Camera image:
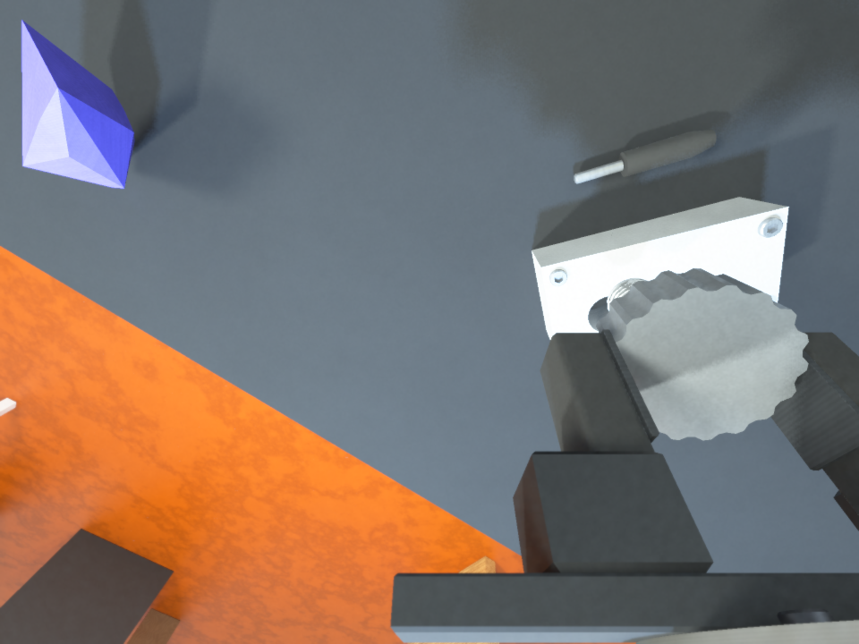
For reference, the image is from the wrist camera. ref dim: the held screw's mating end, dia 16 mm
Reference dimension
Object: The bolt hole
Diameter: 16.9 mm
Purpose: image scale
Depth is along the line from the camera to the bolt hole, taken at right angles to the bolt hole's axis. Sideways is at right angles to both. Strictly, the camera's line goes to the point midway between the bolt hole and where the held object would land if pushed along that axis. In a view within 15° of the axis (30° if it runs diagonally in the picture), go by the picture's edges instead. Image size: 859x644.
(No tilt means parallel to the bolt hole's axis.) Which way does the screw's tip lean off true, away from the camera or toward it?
Away

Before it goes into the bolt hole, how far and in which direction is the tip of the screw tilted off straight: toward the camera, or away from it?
6.5° away from the camera

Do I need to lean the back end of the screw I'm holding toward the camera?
No.

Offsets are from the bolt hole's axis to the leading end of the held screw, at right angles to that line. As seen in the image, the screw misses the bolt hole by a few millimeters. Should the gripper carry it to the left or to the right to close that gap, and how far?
To the left, 9.0 mm

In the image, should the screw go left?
Yes

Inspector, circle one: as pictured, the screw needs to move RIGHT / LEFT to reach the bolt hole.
Left

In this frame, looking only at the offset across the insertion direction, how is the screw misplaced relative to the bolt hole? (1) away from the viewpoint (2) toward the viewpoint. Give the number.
2
